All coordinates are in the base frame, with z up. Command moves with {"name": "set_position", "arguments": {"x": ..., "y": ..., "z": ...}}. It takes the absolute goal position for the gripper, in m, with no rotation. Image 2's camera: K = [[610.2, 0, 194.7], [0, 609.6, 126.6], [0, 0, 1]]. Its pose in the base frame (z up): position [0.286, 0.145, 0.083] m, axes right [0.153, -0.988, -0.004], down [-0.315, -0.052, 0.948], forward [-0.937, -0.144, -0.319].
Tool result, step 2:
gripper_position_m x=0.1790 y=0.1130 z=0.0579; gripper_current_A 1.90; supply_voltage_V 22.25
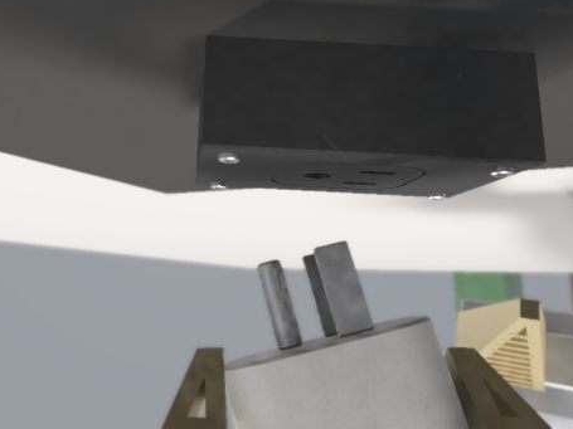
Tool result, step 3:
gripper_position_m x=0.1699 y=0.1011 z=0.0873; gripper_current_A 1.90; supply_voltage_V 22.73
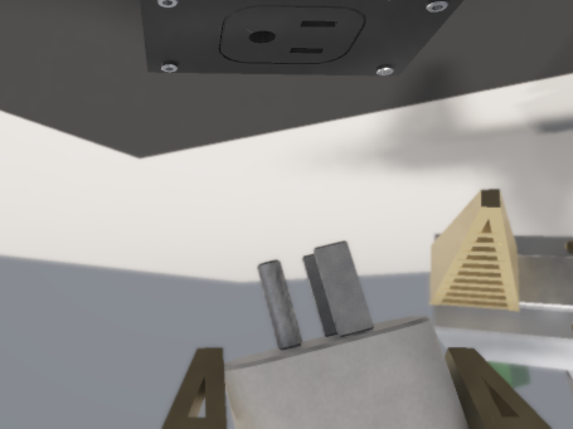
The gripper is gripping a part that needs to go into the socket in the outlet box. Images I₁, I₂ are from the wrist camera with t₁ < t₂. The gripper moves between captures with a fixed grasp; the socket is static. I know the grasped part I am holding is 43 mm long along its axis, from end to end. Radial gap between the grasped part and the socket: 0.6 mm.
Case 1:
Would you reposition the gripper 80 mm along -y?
{"name": "set_position", "arguments": {"x": 0.1699, "y": 0.0211, "z": 0.0873}}

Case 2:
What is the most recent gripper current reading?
1.90 A

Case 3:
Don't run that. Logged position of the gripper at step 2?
x=0.1790 y=0.1130 z=0.0579
